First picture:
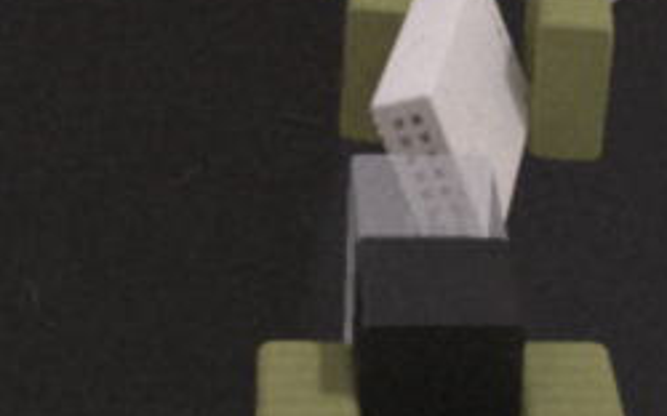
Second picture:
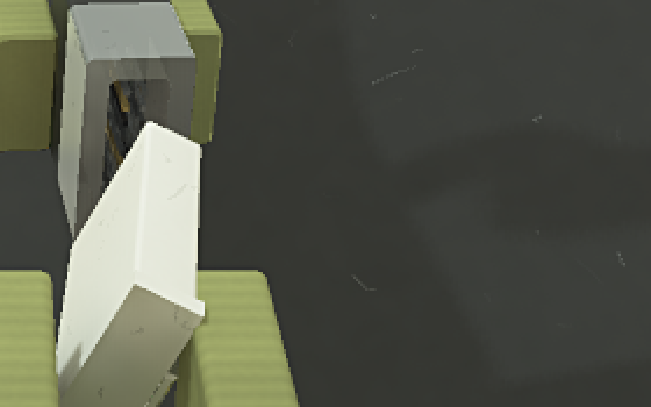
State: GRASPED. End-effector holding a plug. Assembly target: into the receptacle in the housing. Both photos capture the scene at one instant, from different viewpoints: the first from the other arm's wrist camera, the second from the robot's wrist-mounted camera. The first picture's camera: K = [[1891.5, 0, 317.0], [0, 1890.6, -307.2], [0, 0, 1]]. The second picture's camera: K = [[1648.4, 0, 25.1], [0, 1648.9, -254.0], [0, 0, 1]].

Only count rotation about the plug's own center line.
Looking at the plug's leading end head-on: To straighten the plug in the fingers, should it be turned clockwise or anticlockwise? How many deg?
clockwise, 24.5°
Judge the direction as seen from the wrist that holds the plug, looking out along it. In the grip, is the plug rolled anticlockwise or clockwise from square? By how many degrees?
clockwise, 24.5°
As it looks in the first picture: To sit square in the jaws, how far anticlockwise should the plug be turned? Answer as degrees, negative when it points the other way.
-24.5
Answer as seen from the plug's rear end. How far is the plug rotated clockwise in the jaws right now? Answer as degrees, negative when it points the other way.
+24.5
